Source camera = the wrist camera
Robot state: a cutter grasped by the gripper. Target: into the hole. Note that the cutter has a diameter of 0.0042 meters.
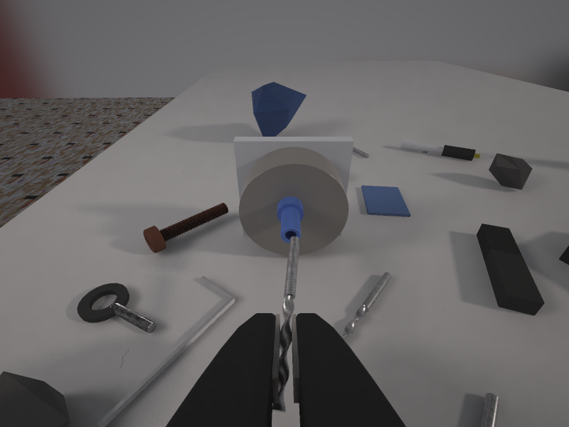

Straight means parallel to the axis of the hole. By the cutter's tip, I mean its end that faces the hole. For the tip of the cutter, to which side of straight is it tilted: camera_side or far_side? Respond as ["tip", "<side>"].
["tip", "camera_side"]
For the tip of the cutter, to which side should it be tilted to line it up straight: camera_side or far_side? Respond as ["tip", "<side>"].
["tip", "far_side"]
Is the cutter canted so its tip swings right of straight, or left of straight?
Right
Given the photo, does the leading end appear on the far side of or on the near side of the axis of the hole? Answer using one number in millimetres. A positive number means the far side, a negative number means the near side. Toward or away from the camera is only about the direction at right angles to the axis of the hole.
-0.8
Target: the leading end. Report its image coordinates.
(294,238)
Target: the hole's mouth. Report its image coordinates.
(290,236)
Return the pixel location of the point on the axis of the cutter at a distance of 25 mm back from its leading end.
(290,290)
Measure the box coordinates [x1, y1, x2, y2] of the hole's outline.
[285, 231, 296, 240]
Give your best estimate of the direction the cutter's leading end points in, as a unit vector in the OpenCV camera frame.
[0.09, -0.70, 0.70]
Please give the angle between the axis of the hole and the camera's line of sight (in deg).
38.3
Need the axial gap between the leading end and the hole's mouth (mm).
2.9
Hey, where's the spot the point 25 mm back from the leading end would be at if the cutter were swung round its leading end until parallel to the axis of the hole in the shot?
(296,282)
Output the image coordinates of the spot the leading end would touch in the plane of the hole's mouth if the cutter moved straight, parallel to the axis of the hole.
(294,234)
